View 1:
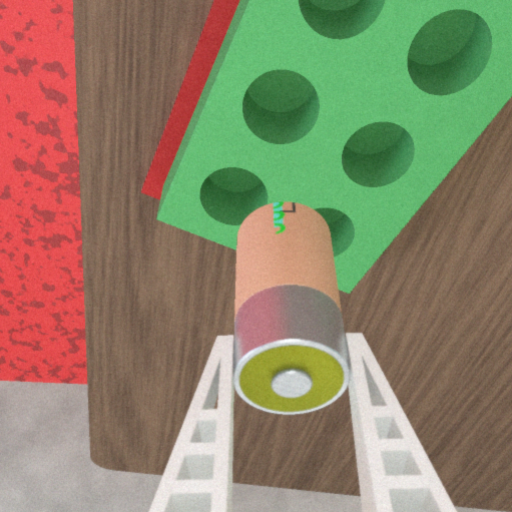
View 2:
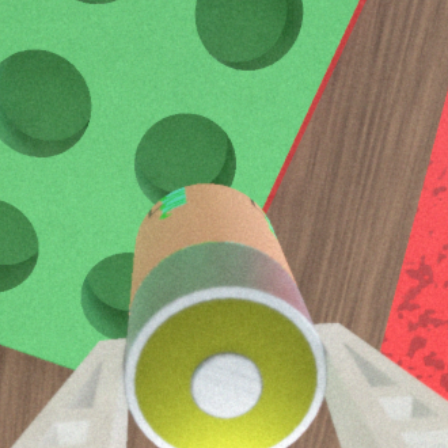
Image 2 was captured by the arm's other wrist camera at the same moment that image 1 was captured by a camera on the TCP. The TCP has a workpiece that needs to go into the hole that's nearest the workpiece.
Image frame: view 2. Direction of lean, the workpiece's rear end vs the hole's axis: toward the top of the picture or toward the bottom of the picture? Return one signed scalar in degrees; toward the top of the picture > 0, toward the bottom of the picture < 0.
-1
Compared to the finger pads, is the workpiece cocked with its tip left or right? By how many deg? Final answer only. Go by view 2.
0 degrees
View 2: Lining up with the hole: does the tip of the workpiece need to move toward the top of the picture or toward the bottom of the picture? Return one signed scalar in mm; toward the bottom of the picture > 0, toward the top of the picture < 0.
0
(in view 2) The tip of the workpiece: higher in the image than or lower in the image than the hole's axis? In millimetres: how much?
0 mm
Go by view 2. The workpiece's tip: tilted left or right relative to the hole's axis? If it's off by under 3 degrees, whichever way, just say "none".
none
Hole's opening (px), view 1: [280, 108]
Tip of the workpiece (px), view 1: [283, 241]
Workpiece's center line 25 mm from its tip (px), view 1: [287, 303]
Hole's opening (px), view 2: [185, 165]
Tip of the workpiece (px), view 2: [205, 252]
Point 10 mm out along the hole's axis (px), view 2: [187, 173]
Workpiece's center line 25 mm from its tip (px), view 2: [213, 305]
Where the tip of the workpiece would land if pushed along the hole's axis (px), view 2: [184, 165]
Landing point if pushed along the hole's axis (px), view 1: [281, 108]
